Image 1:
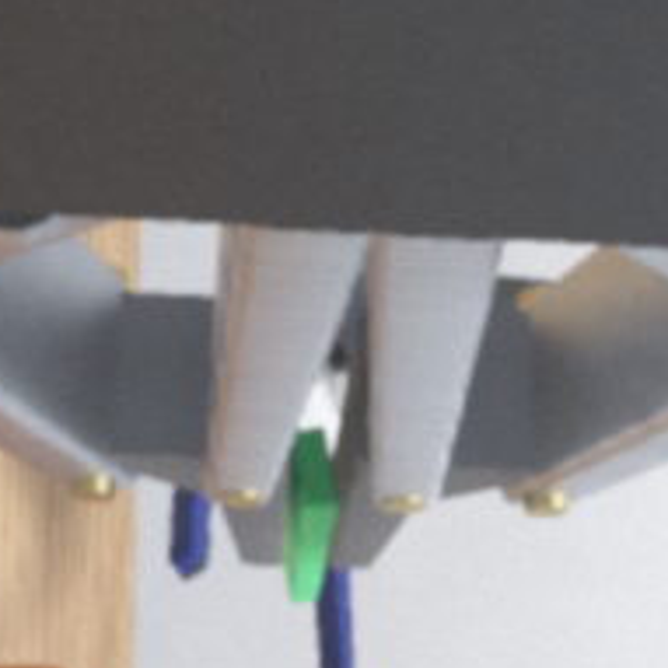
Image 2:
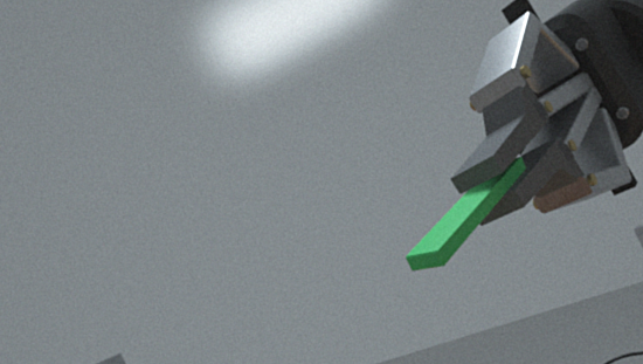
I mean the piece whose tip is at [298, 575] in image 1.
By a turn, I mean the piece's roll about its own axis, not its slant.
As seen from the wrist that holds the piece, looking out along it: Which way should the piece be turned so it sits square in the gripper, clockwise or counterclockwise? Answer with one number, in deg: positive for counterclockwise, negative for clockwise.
-11

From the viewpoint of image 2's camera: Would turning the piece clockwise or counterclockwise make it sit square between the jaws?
Counterclockwise

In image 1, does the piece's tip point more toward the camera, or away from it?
Away

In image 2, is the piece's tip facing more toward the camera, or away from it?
Toward
